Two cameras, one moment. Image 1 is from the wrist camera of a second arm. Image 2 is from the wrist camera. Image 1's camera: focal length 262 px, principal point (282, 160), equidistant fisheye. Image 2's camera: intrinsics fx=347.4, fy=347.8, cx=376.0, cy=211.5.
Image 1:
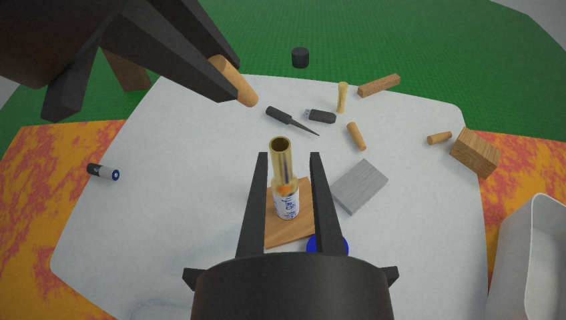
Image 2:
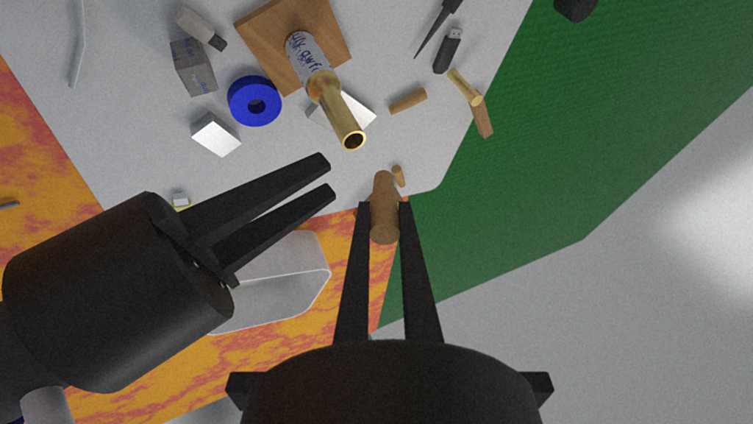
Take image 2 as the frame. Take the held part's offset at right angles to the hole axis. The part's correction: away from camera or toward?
Away from the camera.
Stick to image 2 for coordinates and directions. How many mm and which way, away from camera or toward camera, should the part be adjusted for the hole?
13.7 mm away from the camera.
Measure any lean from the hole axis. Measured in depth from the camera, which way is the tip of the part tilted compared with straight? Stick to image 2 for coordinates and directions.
Away from the camera
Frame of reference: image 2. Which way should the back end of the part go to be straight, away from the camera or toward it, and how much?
Away from the camera, 22 degrees.
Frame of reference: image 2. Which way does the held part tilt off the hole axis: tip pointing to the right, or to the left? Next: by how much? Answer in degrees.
right, 17°
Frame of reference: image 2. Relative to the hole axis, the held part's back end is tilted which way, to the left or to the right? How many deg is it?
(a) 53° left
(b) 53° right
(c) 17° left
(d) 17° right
c
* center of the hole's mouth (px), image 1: (279, 144)
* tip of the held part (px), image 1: (251, 99)
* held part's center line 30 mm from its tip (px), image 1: (226, 78)
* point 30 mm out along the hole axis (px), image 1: (276, 115)
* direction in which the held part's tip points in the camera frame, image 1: [0.32, 0.18, 0.93]
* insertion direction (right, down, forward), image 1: [0.07, 0.58, 0.81]
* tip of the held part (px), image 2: (383, 177)
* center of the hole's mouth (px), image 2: (353, 141)
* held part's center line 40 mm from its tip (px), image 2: (384, 230)
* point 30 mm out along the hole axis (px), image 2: (372, 174)
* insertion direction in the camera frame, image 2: [-0.41, -0.76, 0.50]
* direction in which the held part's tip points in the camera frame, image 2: [0.00, -0.67, 0.74]
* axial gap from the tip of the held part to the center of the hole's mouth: 45.0 mm
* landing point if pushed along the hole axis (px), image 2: (352, 124)
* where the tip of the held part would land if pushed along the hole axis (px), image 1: (260, 145)
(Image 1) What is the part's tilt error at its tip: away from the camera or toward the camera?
The tip is off by 21° away from the camera.
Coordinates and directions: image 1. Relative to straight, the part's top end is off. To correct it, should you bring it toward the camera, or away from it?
away
